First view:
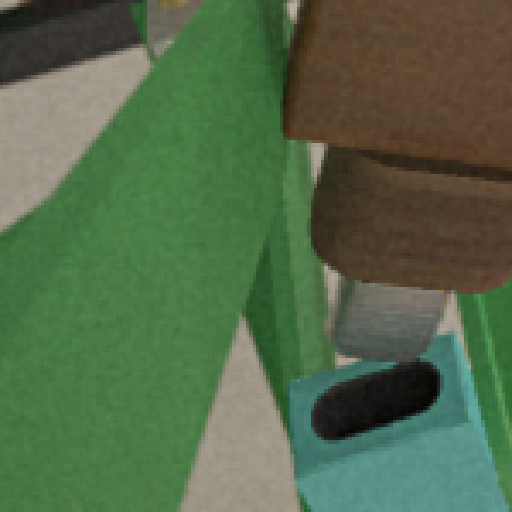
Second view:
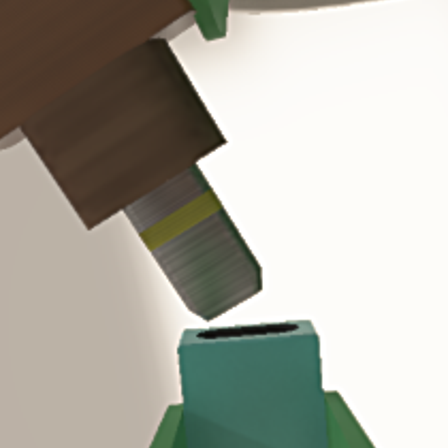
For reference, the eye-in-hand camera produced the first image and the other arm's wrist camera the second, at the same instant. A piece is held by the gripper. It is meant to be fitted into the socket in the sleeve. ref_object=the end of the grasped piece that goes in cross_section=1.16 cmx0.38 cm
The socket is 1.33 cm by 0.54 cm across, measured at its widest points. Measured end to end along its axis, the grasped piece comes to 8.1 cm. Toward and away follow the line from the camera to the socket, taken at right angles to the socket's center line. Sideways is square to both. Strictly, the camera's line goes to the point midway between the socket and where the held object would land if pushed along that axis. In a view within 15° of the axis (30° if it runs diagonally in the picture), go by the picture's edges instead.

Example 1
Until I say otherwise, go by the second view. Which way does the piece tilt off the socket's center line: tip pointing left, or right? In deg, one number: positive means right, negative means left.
+27
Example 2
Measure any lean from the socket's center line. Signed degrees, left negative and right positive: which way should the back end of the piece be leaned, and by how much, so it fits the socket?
+27°
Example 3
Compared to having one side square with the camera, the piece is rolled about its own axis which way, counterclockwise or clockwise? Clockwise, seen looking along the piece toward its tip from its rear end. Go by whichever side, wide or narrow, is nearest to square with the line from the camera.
Clockwise
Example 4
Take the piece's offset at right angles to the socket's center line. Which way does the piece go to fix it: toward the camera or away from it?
Away from the camera, 3 mm.
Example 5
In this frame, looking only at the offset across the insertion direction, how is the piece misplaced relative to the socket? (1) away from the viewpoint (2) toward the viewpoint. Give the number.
2
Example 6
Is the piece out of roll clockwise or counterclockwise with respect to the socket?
Clockwise
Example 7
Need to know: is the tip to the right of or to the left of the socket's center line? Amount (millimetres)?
1 mm left
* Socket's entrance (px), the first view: (376,399)
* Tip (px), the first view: (375,348)
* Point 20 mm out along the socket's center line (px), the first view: (323,289)
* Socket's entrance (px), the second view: (247,331)
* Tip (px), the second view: (235,305)
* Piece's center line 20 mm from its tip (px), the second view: (152,175)
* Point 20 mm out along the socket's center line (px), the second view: (235,184)
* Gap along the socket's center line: 4 mm
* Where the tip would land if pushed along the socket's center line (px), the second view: (238,336)
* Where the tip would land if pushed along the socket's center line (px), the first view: (385,370)
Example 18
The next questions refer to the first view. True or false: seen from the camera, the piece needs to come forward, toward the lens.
True
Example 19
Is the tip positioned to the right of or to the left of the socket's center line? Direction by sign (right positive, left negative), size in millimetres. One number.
+2
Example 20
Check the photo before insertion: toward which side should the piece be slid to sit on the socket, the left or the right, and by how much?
The left, 2 mm
